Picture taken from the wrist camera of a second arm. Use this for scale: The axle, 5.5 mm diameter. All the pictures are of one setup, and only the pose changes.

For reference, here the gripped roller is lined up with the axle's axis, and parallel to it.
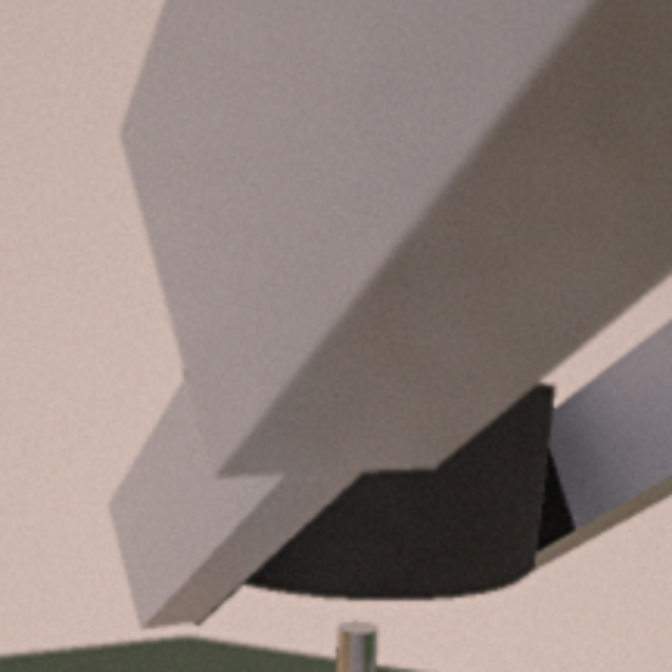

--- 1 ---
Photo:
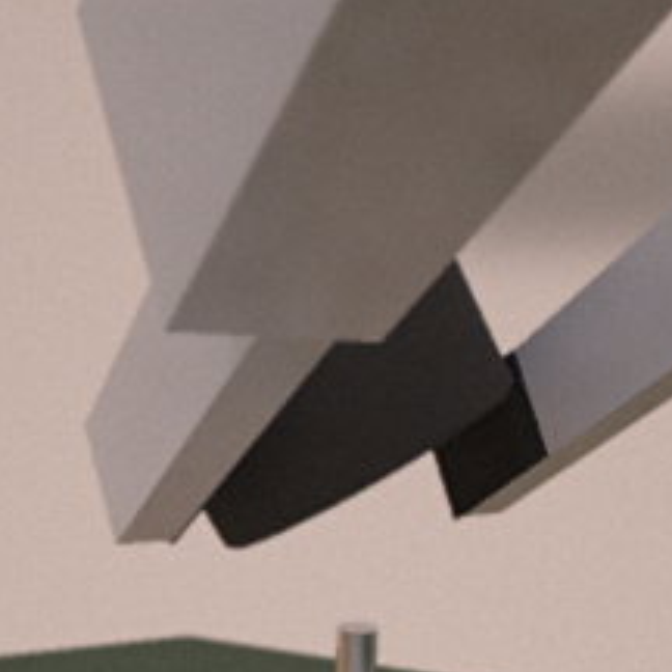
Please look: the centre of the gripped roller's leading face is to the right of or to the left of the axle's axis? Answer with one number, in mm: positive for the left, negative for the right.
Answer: -0.2

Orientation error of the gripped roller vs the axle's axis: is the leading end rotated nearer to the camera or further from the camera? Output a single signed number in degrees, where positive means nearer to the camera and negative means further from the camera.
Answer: 0.3

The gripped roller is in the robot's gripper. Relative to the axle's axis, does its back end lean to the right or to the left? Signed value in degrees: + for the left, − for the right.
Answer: 31.3
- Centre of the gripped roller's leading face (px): (366, 468)
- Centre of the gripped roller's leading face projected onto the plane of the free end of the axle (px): (360, 606)
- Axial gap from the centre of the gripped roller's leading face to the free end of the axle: 19.3 mm

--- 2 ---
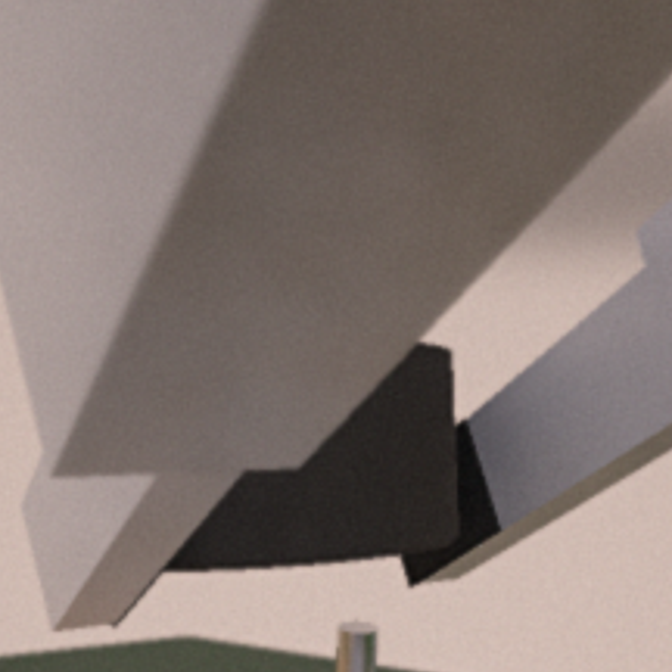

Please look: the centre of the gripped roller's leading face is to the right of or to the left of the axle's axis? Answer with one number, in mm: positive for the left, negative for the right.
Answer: 9.7

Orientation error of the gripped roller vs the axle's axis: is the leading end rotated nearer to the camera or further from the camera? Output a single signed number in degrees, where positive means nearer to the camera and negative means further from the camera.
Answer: 7.1

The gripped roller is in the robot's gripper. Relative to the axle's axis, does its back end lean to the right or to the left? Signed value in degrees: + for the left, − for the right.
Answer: 5.7
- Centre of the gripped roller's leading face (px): (285, 551)
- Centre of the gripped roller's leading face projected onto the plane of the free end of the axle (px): (284, 627)
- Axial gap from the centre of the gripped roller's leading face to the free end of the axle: 10.0 mm

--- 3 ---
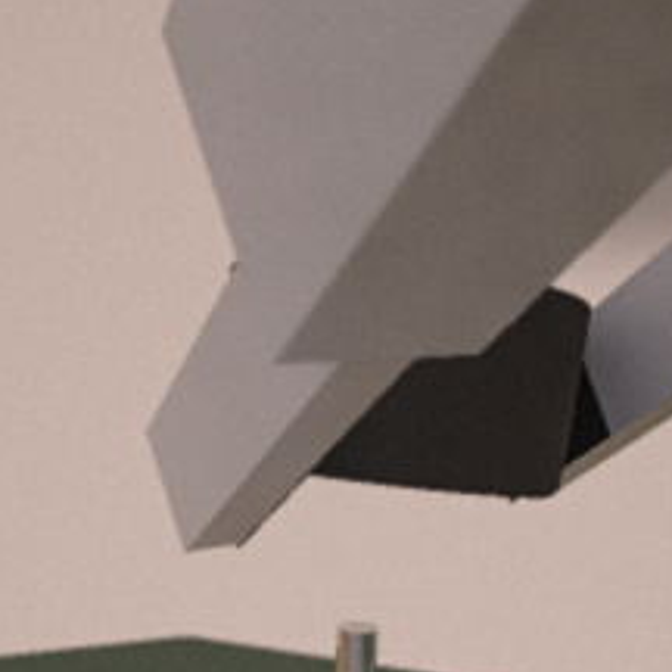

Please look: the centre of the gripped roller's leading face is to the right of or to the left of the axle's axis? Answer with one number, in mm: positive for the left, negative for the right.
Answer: -2.9

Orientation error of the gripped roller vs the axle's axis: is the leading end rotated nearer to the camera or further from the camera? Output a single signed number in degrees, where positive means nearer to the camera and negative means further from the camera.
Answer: 4.1

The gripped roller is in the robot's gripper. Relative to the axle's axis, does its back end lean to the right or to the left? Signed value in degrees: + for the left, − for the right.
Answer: -4.1
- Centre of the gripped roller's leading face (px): (387, 476)
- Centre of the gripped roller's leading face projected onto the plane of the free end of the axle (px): (380, 617)
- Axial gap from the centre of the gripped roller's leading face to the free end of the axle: 19.1 mm

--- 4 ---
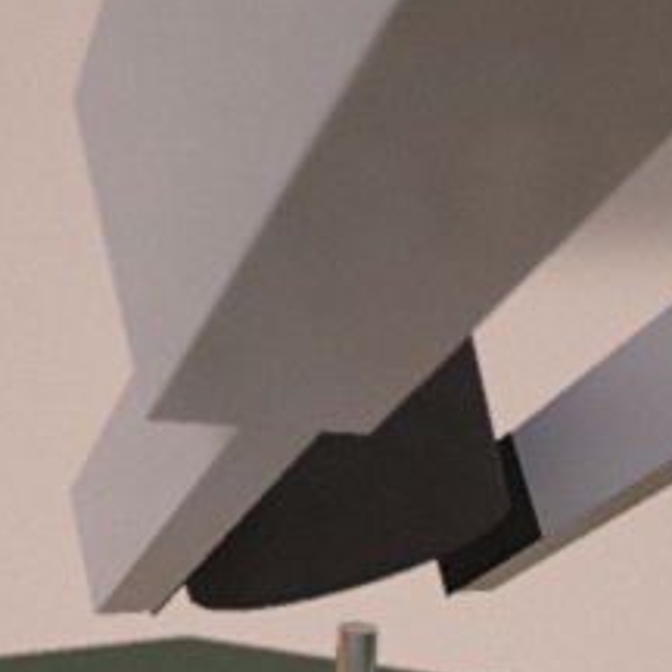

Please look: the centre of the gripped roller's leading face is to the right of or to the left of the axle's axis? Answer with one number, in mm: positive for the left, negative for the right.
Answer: 1.8

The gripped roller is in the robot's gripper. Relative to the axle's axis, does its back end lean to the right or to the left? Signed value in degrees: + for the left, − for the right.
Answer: 18.4
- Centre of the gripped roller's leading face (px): (347, 551)
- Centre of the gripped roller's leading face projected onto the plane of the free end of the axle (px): (345, 618)
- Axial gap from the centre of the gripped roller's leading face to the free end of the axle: 9.2 mm

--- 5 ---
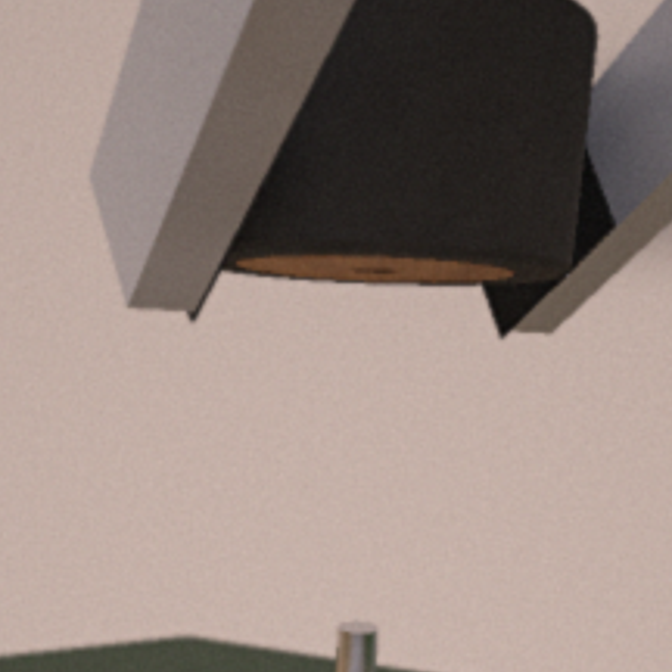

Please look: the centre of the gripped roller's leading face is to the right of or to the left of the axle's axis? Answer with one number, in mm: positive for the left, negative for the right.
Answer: -0.2

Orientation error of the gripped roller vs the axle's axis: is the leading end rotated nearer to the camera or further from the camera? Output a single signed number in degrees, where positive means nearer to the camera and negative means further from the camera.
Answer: 0.0

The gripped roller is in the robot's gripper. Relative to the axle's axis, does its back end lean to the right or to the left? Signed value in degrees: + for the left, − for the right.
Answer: 0.0
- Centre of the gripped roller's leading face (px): (375, 270)
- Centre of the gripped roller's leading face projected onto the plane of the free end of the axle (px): (359, 627)
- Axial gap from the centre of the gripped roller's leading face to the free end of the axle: 42.7 mm

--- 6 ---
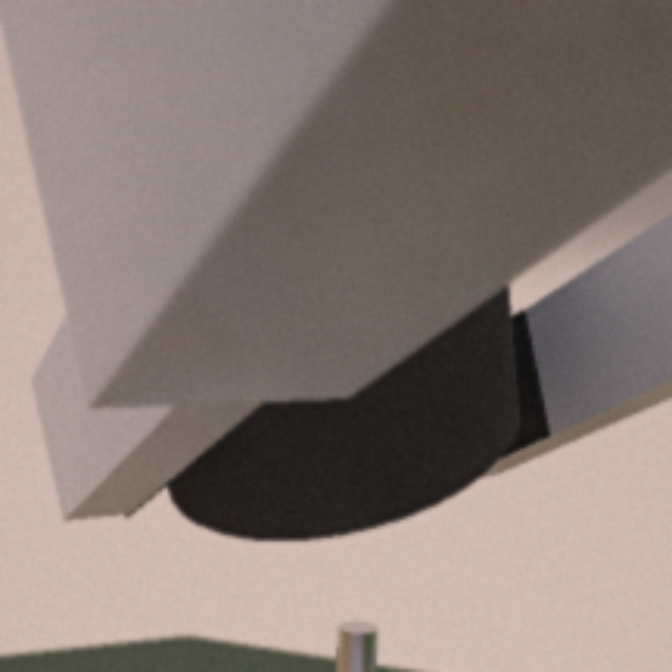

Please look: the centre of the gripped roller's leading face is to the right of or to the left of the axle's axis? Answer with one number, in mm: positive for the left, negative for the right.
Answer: 3.1

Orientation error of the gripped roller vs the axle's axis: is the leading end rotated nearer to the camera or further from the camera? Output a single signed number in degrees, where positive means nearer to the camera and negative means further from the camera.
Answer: -20.1

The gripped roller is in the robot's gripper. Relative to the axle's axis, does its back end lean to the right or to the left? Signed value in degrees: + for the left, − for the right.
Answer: 13.3
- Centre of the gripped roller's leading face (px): (341, 448)
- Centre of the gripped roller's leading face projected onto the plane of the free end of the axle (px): (335, 624)
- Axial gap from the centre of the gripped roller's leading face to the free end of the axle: 22.7 mm

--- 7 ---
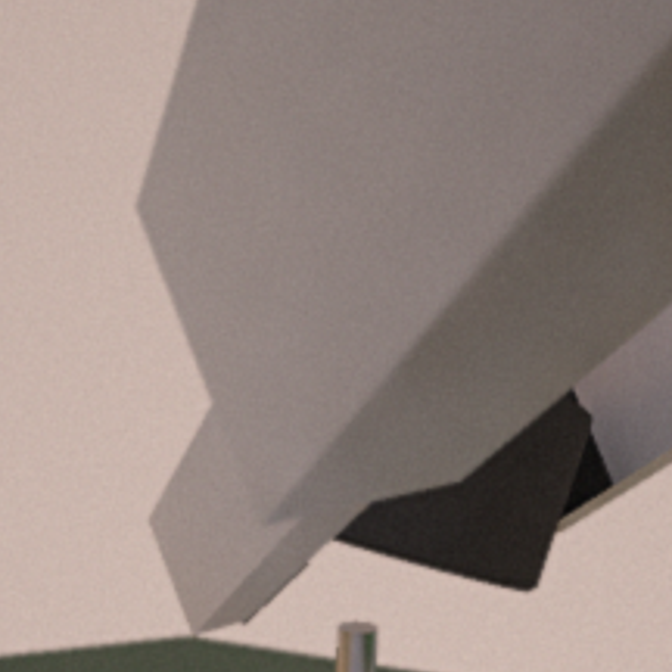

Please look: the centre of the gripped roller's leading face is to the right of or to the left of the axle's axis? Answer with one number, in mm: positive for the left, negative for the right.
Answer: -1.6

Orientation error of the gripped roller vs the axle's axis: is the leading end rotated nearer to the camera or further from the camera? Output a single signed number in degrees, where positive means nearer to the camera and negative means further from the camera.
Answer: 9.0

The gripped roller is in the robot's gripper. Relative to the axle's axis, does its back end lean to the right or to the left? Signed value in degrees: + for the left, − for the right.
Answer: -13.6
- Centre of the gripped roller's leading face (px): (374, 545)
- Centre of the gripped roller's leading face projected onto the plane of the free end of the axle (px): (370, 620)
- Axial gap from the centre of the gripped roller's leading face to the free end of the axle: 10.3 mm
